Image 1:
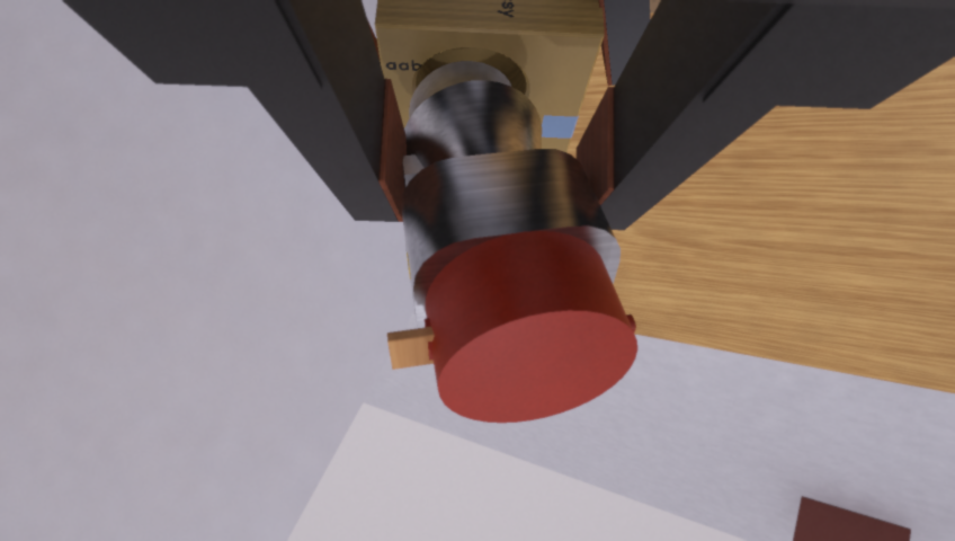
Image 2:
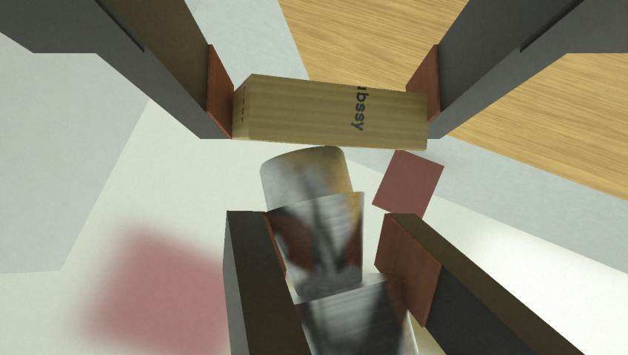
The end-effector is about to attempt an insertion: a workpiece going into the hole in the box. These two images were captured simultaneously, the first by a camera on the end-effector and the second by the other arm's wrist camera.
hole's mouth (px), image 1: (470,90)
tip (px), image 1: (462,108)
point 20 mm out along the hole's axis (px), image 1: (468,149)
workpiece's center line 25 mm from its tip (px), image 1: (477,163)
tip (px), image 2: (301,159)
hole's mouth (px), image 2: (309,144)
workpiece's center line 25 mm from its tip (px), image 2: (316,227)
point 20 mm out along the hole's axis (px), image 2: (305,199)
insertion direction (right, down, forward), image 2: [0.06, -1.00, -0.08]
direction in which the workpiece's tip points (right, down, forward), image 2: [-0.22, -0.96, 0.17]
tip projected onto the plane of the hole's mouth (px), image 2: (301,143)
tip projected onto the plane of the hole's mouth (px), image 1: (462,92)
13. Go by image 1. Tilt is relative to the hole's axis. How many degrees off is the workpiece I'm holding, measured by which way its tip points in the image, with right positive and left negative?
-11°
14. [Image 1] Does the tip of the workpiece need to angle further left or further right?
Further right
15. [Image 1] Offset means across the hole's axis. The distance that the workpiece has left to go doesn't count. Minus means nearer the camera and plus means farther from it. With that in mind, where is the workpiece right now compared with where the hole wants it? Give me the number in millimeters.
+1 mm
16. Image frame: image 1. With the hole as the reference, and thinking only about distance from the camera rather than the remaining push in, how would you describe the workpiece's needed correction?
Closer to the camera
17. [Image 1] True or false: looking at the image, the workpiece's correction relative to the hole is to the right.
True
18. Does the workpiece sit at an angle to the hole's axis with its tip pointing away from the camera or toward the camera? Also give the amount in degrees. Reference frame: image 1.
18° away
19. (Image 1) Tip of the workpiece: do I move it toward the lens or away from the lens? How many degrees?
Toward the lens, 18°
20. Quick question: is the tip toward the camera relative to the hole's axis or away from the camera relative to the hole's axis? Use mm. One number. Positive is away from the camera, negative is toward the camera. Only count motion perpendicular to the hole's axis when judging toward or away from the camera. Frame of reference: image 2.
0
